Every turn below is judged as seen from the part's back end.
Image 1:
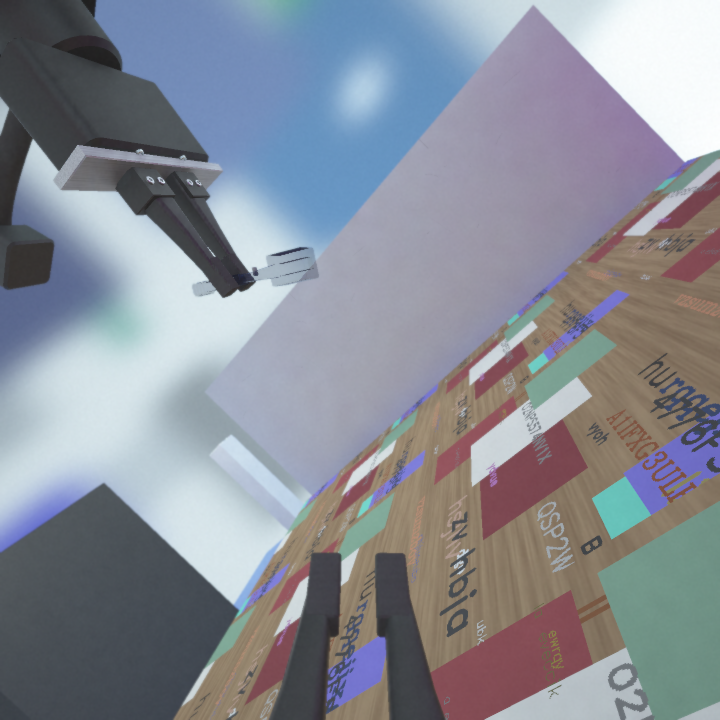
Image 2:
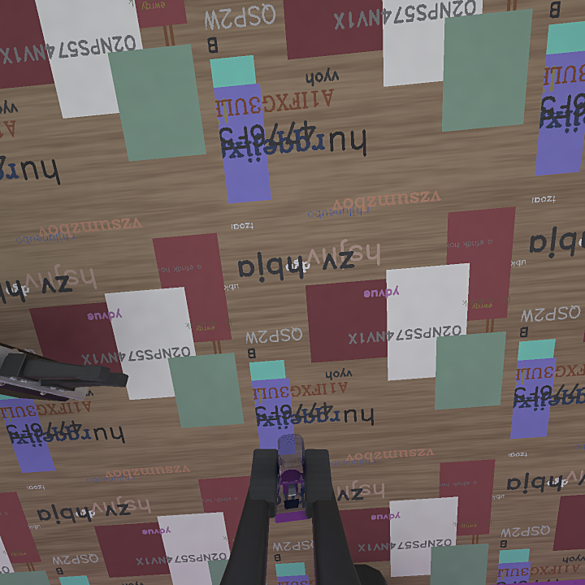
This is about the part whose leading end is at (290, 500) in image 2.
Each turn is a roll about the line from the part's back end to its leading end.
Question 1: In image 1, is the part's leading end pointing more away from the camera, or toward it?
toward
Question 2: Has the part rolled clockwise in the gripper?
no
